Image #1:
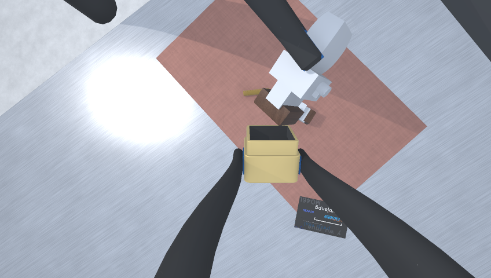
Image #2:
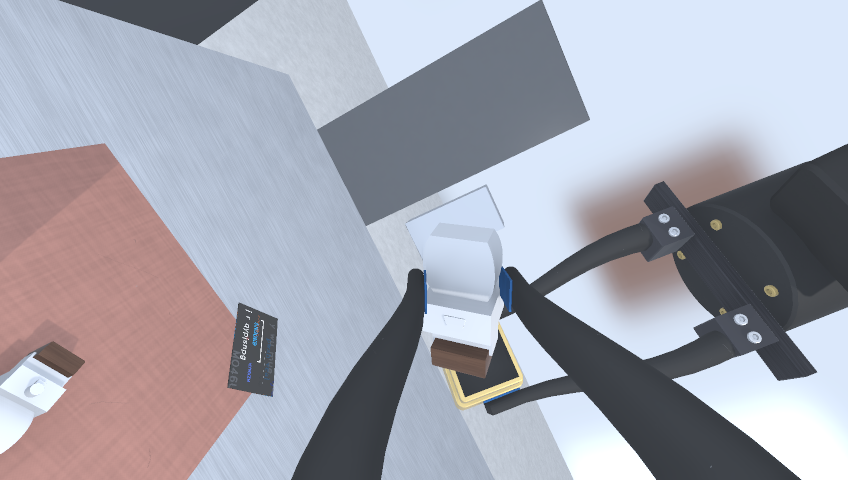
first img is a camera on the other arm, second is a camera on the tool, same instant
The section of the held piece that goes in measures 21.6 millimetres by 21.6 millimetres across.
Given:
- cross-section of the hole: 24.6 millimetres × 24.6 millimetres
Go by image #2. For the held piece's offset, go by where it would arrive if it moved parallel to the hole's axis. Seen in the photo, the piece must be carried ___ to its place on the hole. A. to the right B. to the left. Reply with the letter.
A

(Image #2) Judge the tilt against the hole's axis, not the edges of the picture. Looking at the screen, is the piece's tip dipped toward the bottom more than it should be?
Yes

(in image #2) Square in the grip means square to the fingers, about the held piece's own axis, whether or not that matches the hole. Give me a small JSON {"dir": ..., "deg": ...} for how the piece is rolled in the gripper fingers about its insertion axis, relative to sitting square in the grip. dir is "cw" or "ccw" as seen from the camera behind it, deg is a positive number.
{"dir": "cw", "deg": 23}

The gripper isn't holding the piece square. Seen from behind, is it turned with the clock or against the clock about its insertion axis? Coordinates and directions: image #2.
It's turned with the clock.

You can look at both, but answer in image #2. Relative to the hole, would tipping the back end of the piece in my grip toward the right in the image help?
Yes
